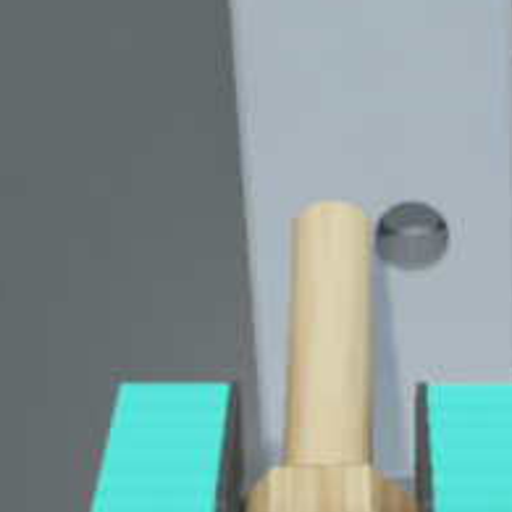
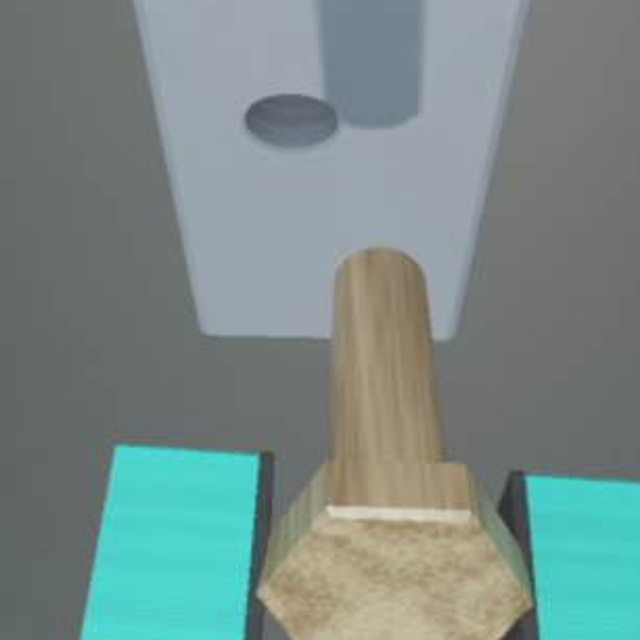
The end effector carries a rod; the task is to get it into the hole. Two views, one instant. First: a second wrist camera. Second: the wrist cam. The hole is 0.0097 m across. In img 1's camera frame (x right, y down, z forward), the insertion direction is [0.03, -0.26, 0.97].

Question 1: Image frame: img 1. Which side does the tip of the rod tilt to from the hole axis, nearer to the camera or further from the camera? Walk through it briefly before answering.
If it were straight, the rod would be seen about 23° from end-on
It's seen about 52° from end-on
Its rear end leans 52 - 23 = 29° further from the camera, so its tip points nearer to the camera
=> Nearer

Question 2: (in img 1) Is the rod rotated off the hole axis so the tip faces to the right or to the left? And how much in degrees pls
3° left

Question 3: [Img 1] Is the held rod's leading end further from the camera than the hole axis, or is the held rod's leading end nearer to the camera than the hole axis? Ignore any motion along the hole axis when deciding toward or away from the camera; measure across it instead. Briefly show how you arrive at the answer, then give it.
Img 1: tip at (332, 217), hole at (411, 237)
Img 2: tip at (379, 279), hole at (291, 124)
Let g be the gap along the axis, d the offset away from img 1's camera, and s the offset to the right in img 1
s ≈ -10.0 mm
In img 1 it looks -2.4 mm out along the axis: 0.39 g + 0.92 d + 0.06 s = -2.4
In img 2 it looks 15.3 mm out along the axis: 0.82 g - 0.58 d - 0.03 s = 15.3
Solving: g = 13.0 mm, d = -7.5 mm
=> Nearer
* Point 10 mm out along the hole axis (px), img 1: (411, 269)
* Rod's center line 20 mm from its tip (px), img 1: (329, 362)
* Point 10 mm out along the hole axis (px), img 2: (288, 208)
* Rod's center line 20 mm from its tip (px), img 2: (385, 404)
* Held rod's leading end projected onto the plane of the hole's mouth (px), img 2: (378, 171)
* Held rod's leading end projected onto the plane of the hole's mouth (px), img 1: (337, 178)

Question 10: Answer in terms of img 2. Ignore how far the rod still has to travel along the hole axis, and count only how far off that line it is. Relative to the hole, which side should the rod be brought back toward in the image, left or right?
Left

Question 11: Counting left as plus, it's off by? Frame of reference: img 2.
-9.2 mm
